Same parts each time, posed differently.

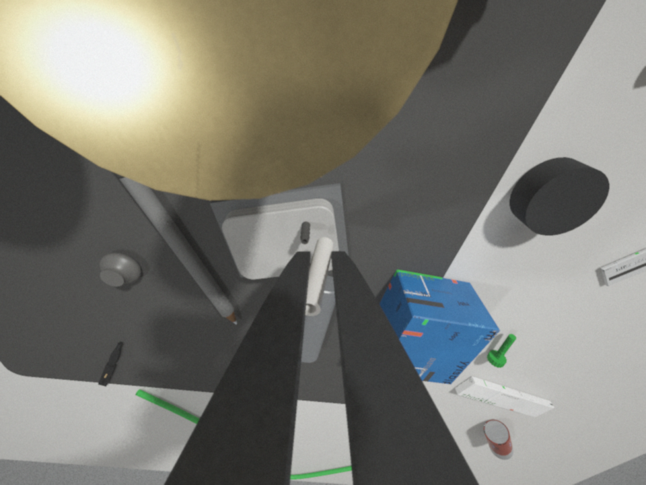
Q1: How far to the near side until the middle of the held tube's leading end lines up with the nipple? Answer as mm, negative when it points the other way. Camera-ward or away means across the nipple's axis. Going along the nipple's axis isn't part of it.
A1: 0.9
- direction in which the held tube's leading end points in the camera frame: [0.14, -0.57, 0.81]

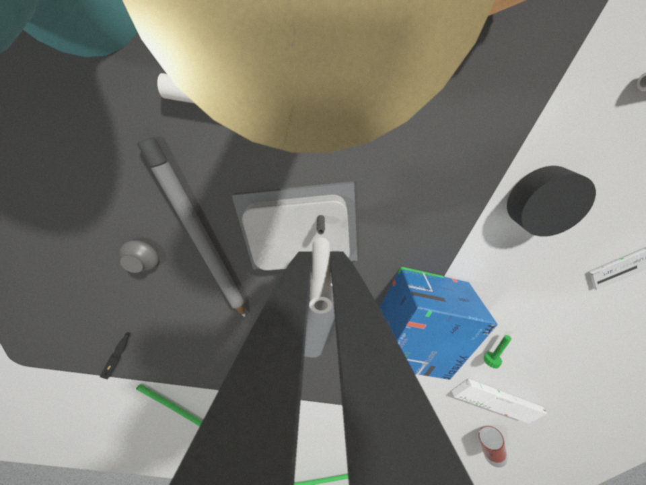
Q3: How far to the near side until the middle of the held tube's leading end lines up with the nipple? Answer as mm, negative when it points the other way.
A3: 0.0
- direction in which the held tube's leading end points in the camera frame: [-0.01, -0.53, 0.85]

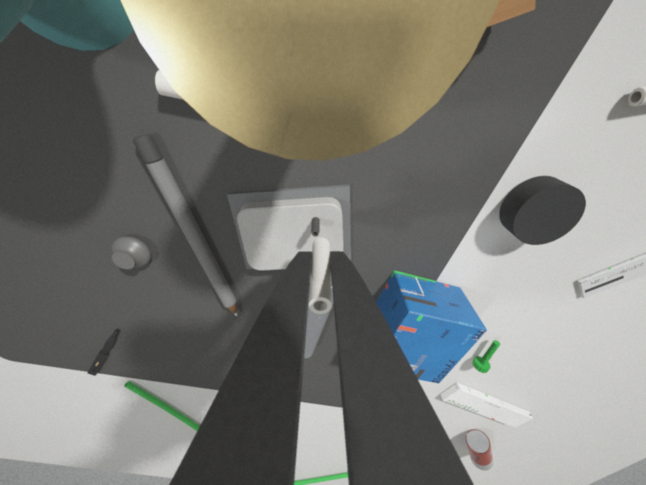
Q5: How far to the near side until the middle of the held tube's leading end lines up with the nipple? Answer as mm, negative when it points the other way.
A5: -1.4
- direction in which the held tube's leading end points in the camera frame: [0.00, -0.54, 0.84]

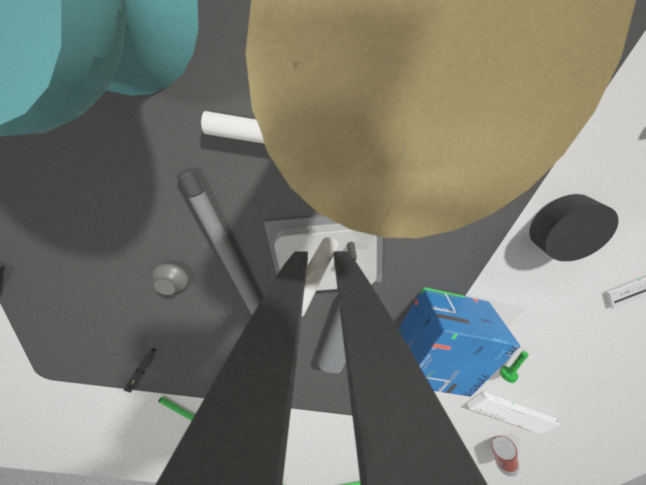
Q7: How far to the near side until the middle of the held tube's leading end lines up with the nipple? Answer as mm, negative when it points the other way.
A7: -19.5
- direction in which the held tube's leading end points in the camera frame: [0.35, -0.60, 0.72]
